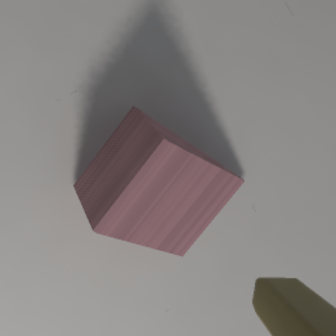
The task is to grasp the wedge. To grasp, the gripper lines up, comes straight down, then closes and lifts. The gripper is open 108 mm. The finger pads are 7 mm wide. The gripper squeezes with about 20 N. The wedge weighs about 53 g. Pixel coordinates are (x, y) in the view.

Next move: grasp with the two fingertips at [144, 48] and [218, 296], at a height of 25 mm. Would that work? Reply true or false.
false
